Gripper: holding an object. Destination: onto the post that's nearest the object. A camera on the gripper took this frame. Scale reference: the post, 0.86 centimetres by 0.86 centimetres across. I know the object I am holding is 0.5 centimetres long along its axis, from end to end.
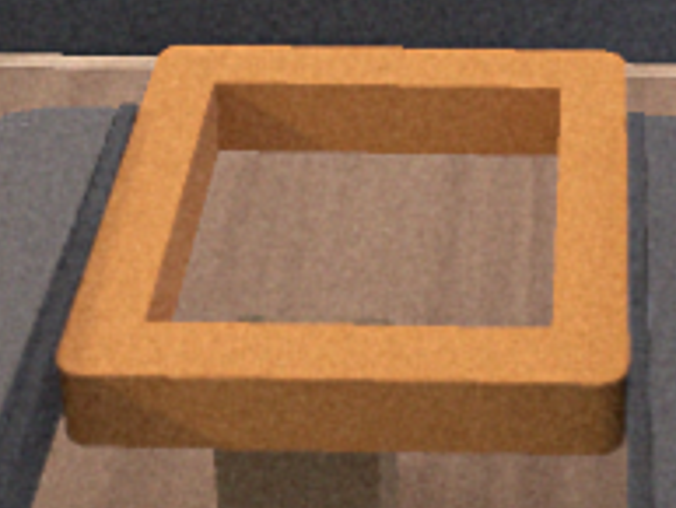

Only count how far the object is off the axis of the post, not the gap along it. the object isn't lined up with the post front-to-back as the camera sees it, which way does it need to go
forward, toward the camera
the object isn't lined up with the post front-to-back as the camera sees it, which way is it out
back, away from the camera
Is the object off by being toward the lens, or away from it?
Away from the lens, 2.8 mm.
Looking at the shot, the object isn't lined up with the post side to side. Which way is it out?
Right
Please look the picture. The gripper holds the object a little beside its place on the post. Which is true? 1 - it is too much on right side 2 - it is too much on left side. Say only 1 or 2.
1
